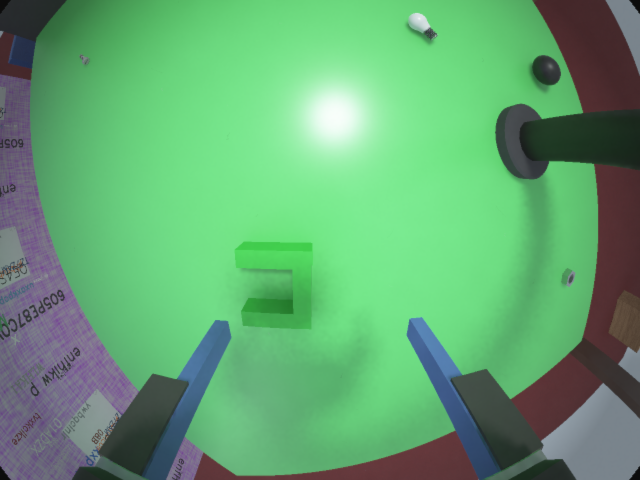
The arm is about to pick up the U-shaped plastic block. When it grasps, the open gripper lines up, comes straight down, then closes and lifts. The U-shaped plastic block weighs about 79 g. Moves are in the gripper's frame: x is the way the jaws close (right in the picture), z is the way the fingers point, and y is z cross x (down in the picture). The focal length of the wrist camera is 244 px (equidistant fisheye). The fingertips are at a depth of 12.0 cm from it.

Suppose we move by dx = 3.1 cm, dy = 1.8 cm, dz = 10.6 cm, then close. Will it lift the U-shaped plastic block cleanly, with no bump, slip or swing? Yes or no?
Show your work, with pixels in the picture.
Open fingertips: [299, 282] and [398, 280]
Their height above the table: 1.4 cm
Way in: a finger hits the U-shaped plastic block at [292, 294].
Answer: No

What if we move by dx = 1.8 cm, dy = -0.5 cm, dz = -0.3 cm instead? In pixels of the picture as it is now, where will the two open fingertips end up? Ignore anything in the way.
[260, 327] and [440, 318]

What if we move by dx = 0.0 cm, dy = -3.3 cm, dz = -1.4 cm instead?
[208, 285] and [427, 282]

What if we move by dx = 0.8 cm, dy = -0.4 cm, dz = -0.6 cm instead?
[238, 330] and [426, 325]

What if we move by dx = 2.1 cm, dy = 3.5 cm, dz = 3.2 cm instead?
[280, 345] and [412, 339]

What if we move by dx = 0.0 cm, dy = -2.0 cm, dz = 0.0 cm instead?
[223, 296] and [413, 293]

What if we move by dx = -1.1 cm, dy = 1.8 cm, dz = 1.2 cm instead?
[224, 341] and [379, 342]

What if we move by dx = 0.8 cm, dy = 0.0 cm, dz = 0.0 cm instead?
[242, 330] and [420, 325]

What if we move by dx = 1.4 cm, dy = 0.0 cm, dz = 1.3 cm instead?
[259, 318] and [422, 312]
